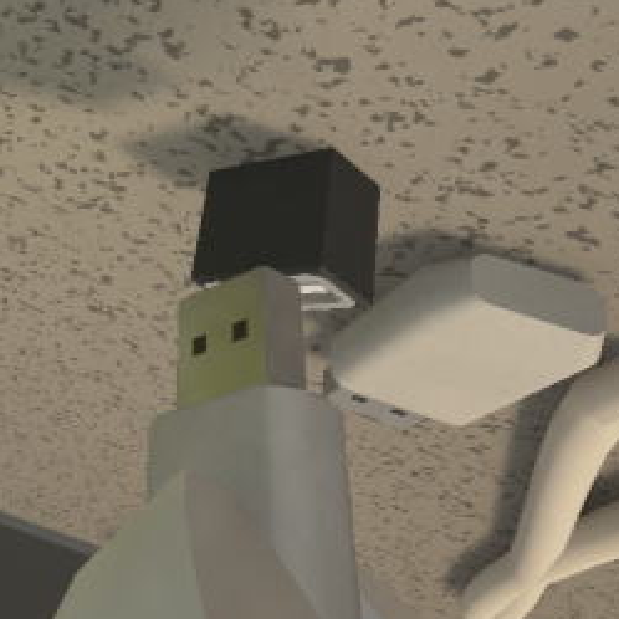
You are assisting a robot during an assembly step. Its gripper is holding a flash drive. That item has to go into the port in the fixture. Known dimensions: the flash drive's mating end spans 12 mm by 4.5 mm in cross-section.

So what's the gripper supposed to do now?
Swing the flash drive's rear end 9° left and 5° away from the camera, pivoting on its leading end. Twist it 10° clockwise, as seen from its rear end. Move the flash drive 3.8 mm right and 9.1 mm away from the camera. Then slide it straight in.
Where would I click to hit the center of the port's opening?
[276, 294]
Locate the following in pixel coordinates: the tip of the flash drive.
[236, 291]
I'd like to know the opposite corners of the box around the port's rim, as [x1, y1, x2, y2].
[213, 279, 345, 308]
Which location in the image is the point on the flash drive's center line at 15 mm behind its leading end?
[240, 449]
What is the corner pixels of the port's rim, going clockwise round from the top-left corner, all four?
[213, 287], [315, 279], [345, 302], [242, 308]
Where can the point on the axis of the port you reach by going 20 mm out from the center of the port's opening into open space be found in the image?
[252, 493]
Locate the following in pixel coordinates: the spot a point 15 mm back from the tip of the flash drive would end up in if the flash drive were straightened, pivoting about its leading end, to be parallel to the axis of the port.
[213, 447]
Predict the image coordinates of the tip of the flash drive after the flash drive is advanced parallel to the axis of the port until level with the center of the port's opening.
[242, 249]
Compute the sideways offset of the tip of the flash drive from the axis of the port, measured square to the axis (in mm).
9.8 mm
